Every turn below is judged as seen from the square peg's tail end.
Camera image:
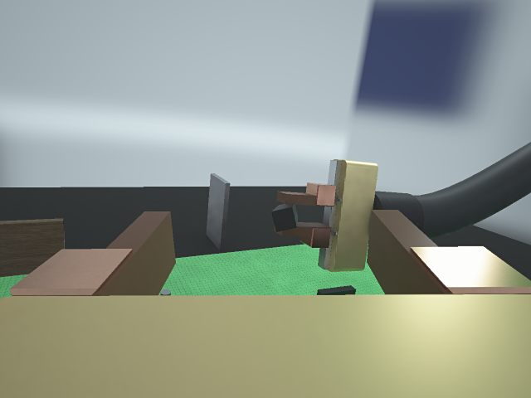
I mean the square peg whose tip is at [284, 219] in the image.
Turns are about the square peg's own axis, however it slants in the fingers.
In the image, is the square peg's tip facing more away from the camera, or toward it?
toward

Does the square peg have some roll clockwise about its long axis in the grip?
yes
